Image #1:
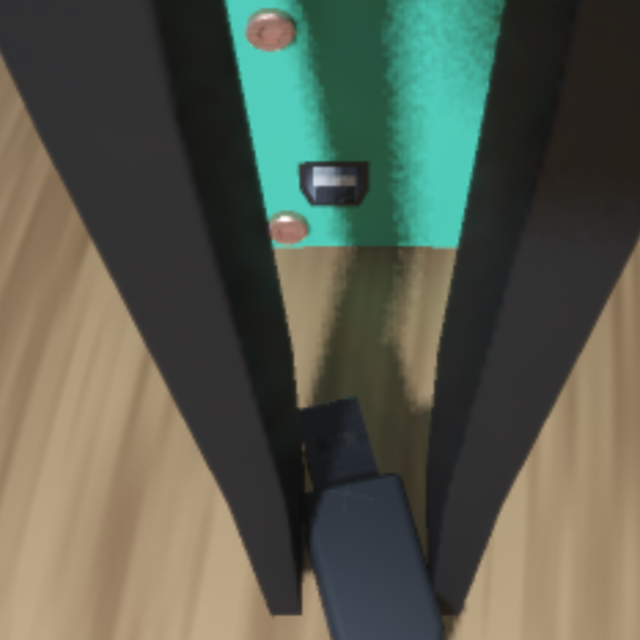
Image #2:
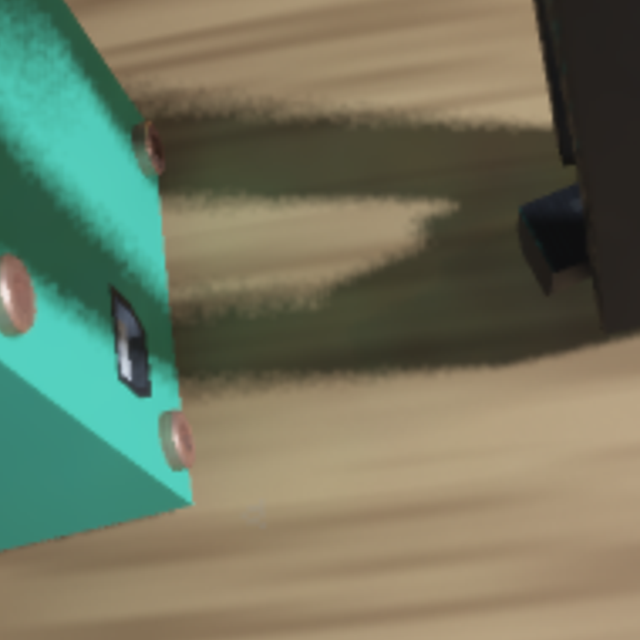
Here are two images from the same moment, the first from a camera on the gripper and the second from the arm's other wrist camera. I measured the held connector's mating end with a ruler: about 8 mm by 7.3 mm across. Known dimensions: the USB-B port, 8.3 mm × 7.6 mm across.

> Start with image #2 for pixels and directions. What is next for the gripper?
Swing the held connector's back end 10° down in the image and 13° towards the camera, pivoting on its tip. Move the held connector 0.9 mm up in the image and 0.5 mm towards the camera. Then guide it straight in.
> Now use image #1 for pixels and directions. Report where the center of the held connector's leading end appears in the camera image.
(325, 414)
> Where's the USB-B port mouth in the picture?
(334, 184)
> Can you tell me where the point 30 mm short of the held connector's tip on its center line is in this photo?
(385, 631)
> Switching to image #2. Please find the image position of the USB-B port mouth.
(131, 347)
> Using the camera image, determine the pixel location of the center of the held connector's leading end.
(534, 257)
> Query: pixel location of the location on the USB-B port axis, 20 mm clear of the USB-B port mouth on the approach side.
(319, 299)
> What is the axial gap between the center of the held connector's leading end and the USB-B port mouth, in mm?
41.4 mm
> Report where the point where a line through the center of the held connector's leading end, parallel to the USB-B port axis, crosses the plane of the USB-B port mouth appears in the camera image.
(134, 355)
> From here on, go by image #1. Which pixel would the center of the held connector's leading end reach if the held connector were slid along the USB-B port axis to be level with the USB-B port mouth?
(331, 188)
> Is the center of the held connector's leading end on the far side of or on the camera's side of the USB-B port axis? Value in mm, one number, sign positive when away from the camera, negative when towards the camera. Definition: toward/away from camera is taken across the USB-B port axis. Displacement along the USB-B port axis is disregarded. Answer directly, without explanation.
0.9
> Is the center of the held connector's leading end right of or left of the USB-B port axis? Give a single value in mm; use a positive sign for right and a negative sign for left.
-0.5
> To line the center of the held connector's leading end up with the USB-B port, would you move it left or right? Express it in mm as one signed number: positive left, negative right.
-0.5
